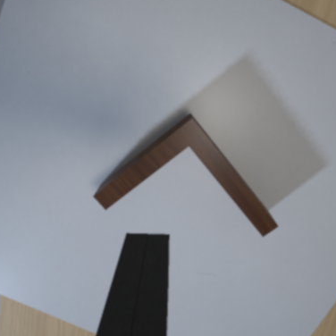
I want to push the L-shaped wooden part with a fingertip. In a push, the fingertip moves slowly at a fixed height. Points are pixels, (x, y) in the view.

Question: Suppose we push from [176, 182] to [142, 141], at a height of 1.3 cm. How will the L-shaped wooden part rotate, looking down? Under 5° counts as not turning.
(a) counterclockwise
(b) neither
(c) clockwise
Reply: c
